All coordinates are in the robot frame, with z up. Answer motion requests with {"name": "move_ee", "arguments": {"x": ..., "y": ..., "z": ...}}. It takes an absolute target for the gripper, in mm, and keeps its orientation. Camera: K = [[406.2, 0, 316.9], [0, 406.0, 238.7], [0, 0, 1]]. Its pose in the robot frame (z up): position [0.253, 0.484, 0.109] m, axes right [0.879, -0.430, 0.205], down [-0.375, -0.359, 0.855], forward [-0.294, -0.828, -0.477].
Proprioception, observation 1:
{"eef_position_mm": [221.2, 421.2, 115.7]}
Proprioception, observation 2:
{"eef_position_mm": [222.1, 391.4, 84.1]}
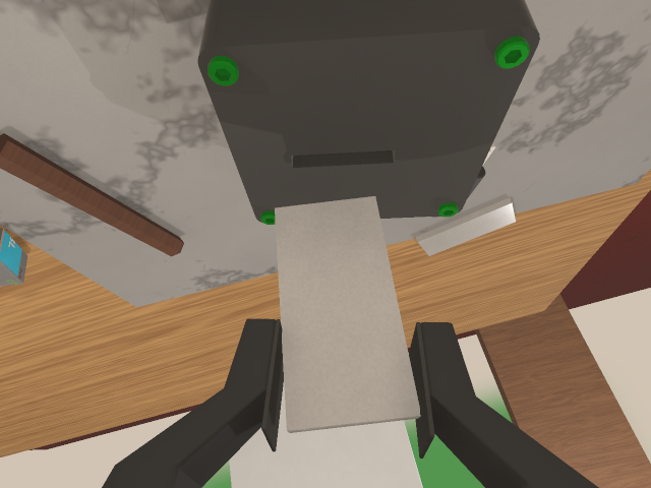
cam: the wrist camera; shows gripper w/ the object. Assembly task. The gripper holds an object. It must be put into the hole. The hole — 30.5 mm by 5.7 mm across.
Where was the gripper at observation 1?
[221.2, 421.2, 115.7]
